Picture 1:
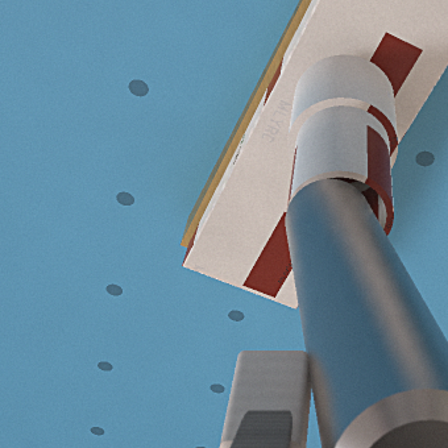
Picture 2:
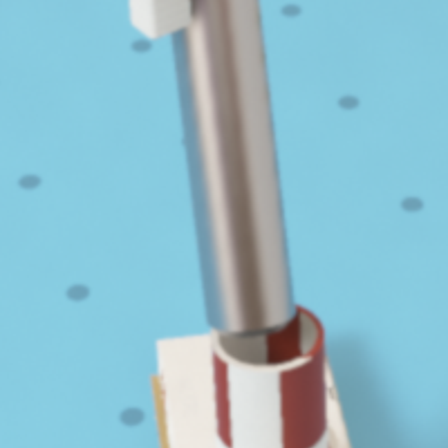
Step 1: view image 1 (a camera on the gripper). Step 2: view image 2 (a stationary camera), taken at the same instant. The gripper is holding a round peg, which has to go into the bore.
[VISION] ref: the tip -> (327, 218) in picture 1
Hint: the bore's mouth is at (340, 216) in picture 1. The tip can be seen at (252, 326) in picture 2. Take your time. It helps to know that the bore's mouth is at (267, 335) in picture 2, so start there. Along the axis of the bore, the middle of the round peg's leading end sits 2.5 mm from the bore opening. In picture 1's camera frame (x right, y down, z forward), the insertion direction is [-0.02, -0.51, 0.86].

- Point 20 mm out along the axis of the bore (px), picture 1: (338, 279)
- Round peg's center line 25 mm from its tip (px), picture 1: (341, 257)
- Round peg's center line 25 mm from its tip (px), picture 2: (237, 199)
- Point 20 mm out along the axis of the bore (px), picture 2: (263, 250)
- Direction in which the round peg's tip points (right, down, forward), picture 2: [0.11, 0.97, 0.20]
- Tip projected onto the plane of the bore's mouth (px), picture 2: (252, 336)
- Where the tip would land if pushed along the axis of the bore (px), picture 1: (328, 211)

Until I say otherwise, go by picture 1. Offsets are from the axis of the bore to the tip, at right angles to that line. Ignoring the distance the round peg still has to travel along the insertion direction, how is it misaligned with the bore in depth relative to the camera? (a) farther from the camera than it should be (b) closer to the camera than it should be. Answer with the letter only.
b

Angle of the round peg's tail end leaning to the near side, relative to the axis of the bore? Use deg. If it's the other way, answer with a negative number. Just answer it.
20

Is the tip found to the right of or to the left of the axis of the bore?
Left

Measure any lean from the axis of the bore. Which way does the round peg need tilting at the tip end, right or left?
Right

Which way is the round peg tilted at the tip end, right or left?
Left

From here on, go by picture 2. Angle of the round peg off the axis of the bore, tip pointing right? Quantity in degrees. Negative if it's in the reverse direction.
4
